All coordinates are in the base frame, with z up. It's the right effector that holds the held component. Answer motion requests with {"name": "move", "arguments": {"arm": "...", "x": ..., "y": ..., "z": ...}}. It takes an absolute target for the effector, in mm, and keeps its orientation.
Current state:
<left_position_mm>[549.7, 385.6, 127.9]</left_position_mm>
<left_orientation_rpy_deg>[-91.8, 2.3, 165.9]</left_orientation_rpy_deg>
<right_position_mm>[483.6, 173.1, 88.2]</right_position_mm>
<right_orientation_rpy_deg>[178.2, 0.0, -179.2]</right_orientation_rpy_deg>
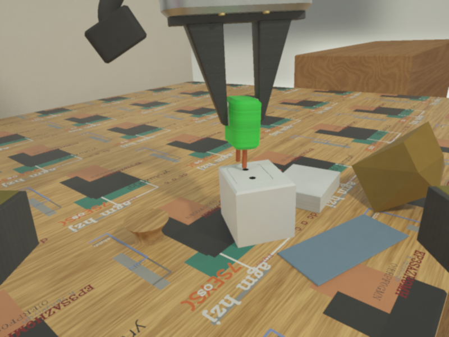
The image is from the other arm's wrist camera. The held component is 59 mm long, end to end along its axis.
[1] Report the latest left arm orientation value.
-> [-91.8, 2.3, 165.9]
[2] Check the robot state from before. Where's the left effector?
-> [549.7, 385.6, 127.9]
